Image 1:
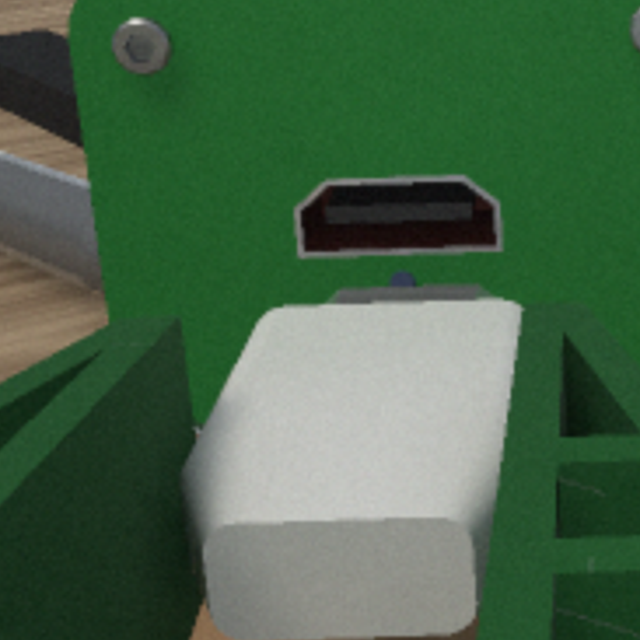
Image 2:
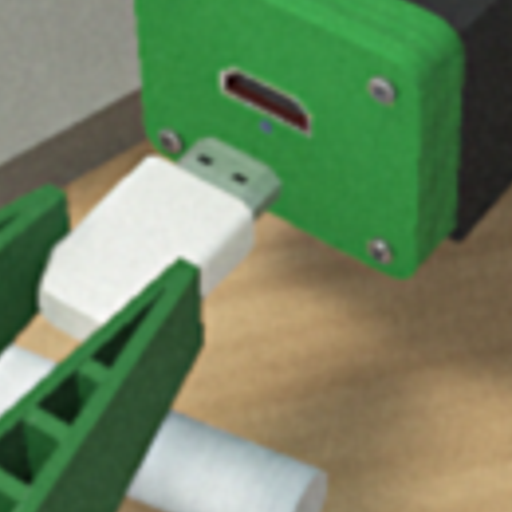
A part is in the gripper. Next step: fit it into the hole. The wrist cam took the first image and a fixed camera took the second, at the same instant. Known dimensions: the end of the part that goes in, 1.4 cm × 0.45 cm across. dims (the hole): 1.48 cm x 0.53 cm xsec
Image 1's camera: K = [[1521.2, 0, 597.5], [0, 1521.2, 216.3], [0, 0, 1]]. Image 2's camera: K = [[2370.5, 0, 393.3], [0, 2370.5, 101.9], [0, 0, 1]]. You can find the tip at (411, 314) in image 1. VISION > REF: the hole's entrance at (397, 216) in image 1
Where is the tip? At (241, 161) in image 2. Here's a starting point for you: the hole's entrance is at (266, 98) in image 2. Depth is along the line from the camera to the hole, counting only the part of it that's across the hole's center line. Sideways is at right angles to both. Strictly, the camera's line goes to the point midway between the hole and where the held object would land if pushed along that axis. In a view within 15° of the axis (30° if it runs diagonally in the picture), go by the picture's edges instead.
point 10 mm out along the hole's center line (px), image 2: (223, 141)
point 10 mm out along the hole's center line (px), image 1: (382, 261)
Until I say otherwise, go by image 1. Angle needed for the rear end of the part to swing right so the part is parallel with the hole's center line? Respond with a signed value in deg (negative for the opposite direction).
0
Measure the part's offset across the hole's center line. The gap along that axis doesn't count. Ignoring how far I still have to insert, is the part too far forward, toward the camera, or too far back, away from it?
It's too far back.
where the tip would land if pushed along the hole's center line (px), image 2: (275, 127)
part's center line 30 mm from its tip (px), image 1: (355, 524)
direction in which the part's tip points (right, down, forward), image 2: [0.56, -0.59, 0.58]
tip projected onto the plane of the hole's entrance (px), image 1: (422, 274)
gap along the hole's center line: 8 mm
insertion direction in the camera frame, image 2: [0.56, -0.59, 0.58]
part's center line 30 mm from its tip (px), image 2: (105, 298)
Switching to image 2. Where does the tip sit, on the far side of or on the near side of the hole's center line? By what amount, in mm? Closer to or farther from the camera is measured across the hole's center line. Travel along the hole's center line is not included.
far side, 3 mm
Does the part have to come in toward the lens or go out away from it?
in
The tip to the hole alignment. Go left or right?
left
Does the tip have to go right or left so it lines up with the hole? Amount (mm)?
left, 4 mm
